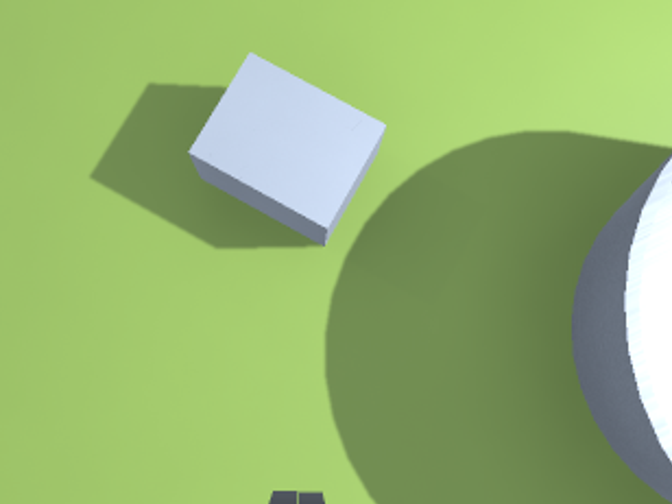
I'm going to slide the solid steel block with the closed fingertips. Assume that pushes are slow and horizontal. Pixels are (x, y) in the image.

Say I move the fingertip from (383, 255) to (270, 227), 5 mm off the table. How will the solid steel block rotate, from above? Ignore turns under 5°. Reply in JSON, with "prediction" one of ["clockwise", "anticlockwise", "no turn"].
{"prediction": "clockwise"}
